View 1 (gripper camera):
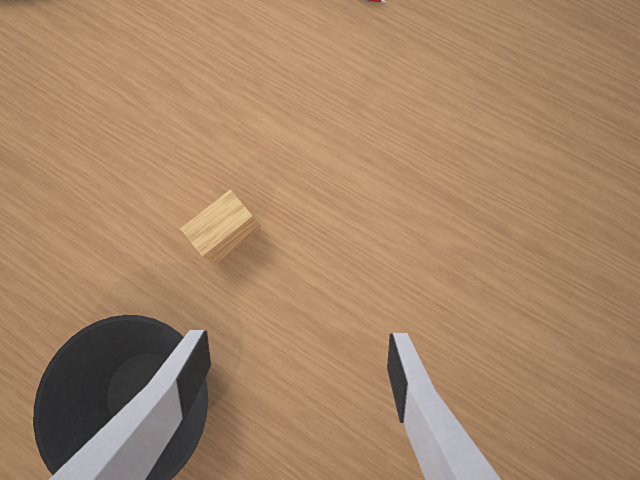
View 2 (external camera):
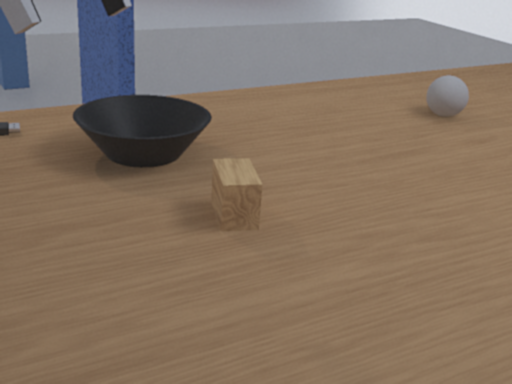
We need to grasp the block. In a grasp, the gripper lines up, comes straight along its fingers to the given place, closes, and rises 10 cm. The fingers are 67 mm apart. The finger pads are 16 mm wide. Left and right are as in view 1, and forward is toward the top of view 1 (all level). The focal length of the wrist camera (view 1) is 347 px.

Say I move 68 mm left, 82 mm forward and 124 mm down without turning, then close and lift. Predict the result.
It's held firmly, and lifts cleanly.

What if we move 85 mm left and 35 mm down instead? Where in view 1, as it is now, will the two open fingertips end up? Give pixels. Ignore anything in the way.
(57, 338) and (196, 341)

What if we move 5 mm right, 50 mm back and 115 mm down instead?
(268, 405) and (367, 407)
